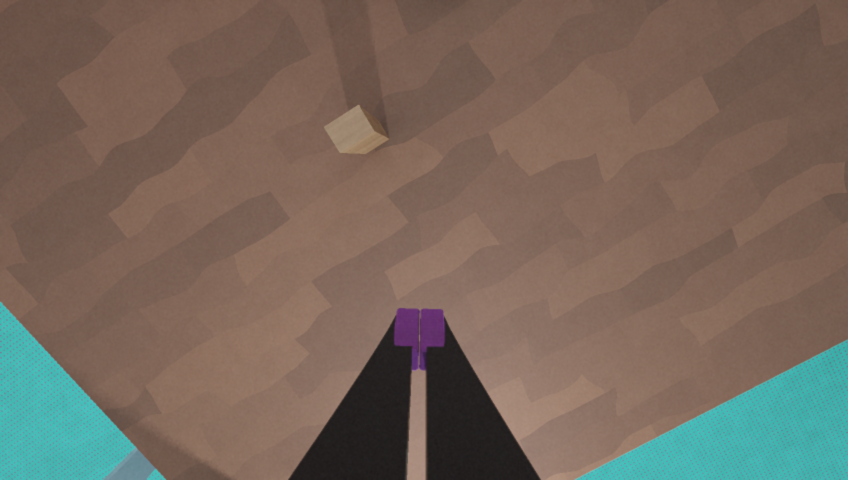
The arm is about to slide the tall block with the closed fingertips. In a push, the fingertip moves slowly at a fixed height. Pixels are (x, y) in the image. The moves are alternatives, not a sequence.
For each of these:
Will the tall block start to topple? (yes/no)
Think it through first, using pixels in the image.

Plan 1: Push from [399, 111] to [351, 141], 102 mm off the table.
Center of mass: [362, 134]
The push is 102 mm up, and the edge of the base is 14 mm past the center of mass.
Tipping takes table friction over about 0.1, and most tables have more.
Answer: yes

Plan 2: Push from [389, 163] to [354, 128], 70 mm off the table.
Center of mass: [362, 134]
The push is 70 mm up, and the edge of the base is 11 mm past the center of mass.
Tipping takes table friction over about 0.2, and most tables have more.
Answer: yes
